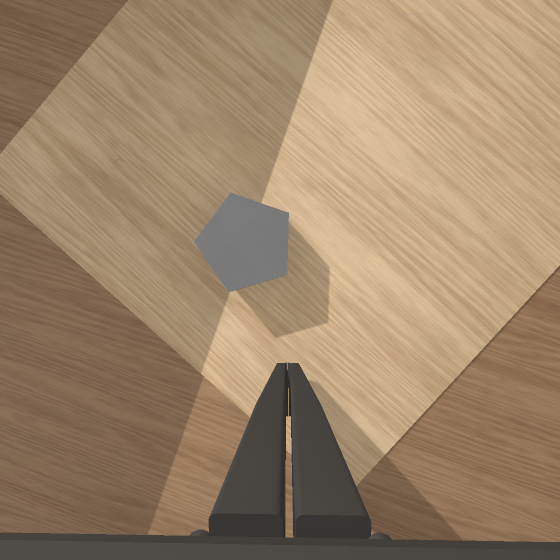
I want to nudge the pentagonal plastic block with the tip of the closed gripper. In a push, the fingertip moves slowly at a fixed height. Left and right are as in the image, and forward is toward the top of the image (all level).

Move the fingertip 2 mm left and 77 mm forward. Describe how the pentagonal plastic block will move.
It slides, and turns counterclockwise by about 35° (seen from above).

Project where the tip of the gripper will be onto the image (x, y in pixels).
(284, 245)
